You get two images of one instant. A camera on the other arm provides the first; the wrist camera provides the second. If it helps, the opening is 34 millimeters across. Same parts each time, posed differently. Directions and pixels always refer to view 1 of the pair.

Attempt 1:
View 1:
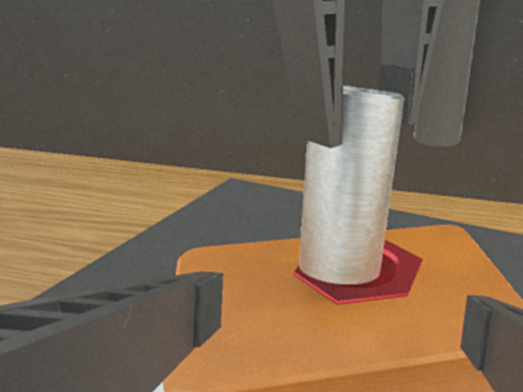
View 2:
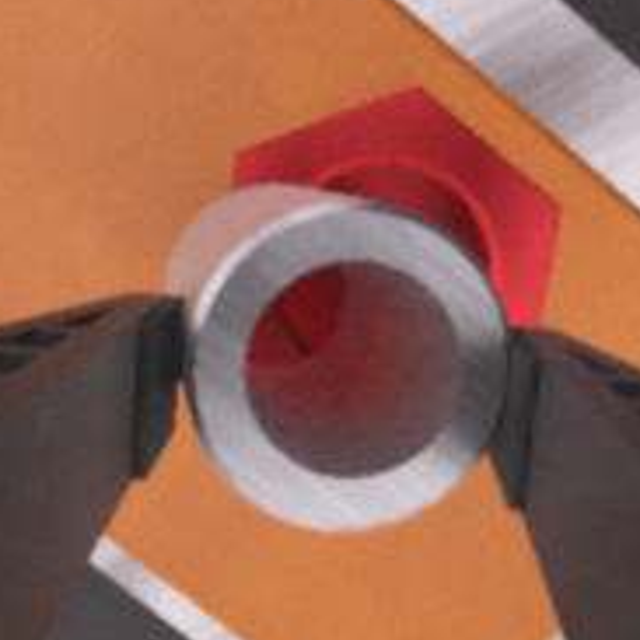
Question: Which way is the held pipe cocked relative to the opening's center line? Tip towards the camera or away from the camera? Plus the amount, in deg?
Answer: Towards, 10 degrees

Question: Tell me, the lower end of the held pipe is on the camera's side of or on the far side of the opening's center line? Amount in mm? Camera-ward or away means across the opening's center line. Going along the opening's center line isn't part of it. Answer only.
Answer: Camera's side, 14.4 mm

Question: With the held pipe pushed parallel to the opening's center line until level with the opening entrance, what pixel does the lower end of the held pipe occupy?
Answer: [339, 282]

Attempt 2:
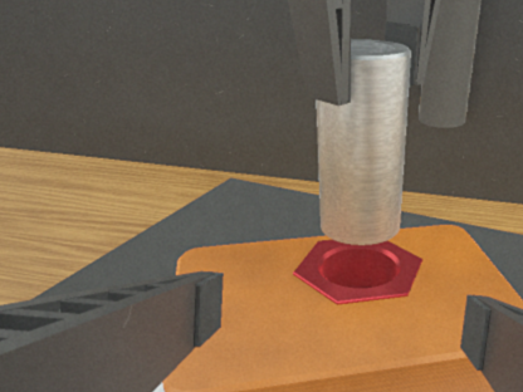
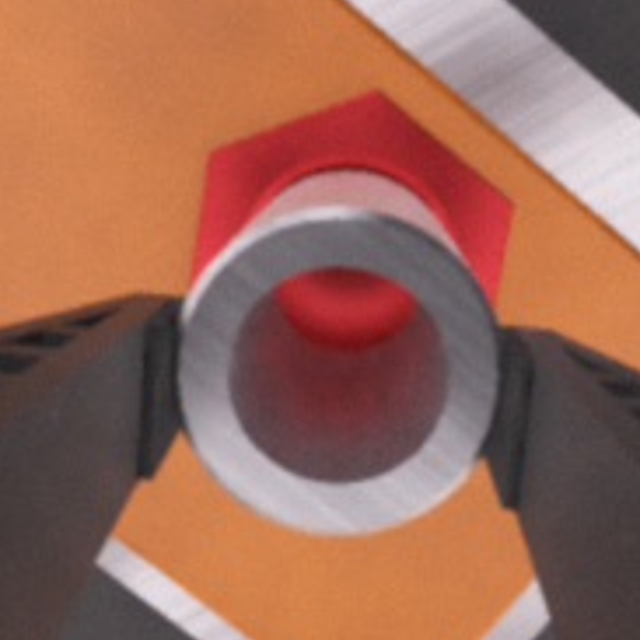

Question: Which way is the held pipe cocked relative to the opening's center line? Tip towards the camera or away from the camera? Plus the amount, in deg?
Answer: 0 degrees

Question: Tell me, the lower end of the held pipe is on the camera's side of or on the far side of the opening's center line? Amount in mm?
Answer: 0.0 mm

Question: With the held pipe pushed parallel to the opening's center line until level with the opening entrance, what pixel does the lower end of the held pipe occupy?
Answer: [359, 264]
